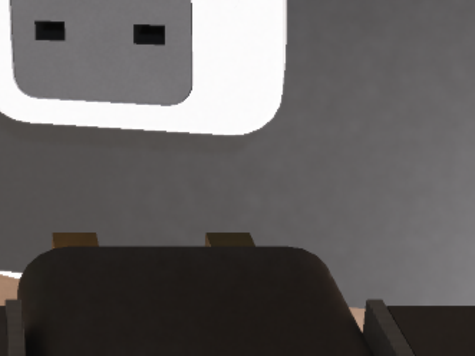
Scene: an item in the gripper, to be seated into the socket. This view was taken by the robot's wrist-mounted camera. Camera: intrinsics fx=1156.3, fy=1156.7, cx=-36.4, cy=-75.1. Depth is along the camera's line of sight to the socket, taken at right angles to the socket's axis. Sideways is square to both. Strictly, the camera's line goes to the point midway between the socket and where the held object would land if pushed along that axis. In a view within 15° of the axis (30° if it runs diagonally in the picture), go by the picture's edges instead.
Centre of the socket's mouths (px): [98, 32]
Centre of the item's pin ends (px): [149, 242]
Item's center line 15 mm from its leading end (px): [167, 305]
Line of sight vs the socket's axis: 21°
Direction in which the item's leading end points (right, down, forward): [0.00, -0.29, 0.96]
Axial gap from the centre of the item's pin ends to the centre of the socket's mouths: 87 mm
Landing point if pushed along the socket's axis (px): [207, 48]
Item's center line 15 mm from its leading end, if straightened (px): [133, 297]

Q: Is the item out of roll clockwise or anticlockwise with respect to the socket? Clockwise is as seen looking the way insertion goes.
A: Clockwise
